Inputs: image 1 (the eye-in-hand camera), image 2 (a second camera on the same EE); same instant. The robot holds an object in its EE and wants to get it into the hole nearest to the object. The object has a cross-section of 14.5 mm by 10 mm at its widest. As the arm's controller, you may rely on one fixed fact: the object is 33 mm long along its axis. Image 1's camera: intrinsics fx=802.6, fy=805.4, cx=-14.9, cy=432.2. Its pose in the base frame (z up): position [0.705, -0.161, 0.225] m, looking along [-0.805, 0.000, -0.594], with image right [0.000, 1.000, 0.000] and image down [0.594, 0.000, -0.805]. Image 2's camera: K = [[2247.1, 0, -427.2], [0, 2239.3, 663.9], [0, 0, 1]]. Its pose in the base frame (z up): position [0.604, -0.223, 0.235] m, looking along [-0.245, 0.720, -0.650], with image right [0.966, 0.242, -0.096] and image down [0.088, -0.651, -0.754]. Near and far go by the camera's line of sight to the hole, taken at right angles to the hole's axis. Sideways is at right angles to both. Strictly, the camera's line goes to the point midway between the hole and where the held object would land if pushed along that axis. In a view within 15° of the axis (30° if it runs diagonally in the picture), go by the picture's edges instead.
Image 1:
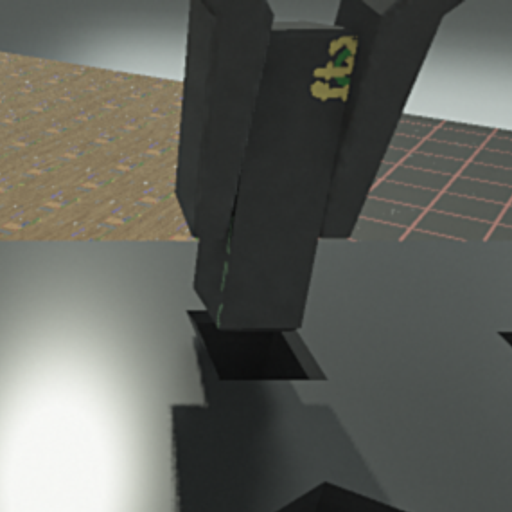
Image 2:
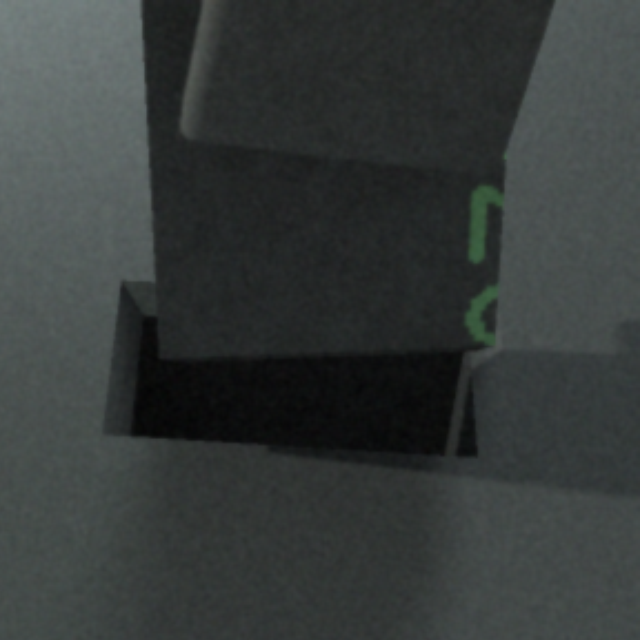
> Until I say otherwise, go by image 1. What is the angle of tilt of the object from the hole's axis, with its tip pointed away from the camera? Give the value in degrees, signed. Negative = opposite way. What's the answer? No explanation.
-6
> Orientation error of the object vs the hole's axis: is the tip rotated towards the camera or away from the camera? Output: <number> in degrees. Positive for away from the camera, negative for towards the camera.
-6
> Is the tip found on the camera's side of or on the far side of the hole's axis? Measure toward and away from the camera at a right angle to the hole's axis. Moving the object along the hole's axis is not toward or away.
Camera's side
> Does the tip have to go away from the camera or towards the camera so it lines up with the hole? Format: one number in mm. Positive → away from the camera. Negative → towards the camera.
1.1
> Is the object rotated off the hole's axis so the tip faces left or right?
Right
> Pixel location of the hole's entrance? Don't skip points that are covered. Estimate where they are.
[252, 342]
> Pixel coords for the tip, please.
[242, 312]
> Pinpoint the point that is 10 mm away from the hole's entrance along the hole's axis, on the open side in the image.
[267, 273]
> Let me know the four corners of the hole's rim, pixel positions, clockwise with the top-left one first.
[196, 314], [277, 314], [314, 374], [223, 374]
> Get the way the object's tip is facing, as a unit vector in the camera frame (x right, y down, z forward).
[0.01, 0.87, 0.50]
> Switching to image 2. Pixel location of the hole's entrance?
[304, 364]
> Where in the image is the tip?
[323, 306]
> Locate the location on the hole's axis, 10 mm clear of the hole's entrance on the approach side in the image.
[329, 184]
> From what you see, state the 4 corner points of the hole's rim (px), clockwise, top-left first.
[145, 294], [471, 309], [483, 442], [130, 421]
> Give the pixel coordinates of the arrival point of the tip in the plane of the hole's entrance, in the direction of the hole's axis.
[311, 389]
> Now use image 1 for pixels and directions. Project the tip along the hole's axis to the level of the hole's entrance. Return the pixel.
[236, 344]
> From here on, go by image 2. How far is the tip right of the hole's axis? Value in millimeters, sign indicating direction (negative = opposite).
0.5
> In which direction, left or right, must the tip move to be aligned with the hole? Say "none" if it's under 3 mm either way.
none
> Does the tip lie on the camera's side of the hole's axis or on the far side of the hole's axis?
Camera's side
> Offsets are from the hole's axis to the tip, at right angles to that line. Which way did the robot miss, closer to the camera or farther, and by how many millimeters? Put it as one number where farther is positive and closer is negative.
-2.2 mm
